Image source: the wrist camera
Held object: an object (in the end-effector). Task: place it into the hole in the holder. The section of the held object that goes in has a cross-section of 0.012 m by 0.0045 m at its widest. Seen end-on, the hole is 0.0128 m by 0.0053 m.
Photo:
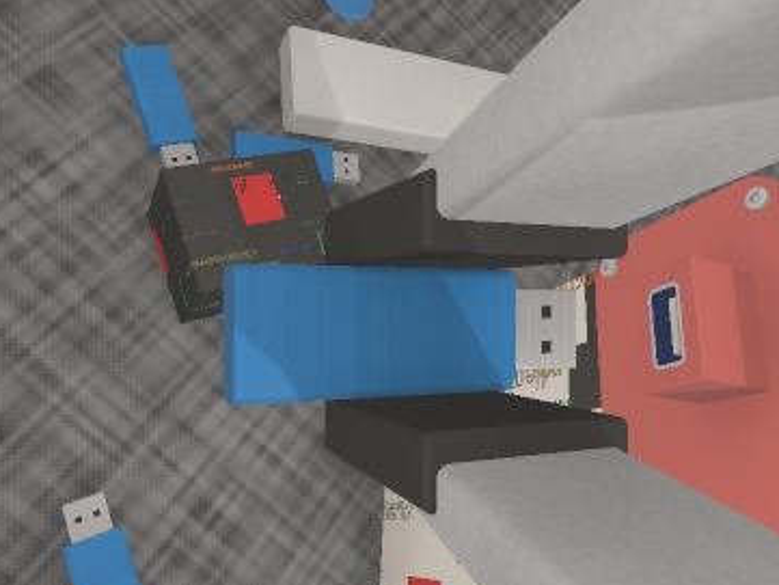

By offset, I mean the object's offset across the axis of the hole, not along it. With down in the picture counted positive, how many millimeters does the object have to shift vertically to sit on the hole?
-4 mm
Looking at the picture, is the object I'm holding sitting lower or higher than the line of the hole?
lower
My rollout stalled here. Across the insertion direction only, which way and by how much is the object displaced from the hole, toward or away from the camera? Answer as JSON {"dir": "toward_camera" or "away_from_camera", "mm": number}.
{"dir": "away_from_camera", "mm": 1}
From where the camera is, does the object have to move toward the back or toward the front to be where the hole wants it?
front
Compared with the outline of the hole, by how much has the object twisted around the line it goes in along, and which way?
Clockwise, 16°.
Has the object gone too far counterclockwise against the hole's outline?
No
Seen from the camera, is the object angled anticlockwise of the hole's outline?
No
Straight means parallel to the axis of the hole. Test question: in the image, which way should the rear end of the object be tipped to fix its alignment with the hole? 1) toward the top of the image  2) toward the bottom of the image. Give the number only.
1
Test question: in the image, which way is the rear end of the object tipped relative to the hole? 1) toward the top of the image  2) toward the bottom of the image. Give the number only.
2
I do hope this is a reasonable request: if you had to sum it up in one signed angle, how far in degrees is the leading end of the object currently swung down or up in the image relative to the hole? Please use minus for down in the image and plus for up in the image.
+10°
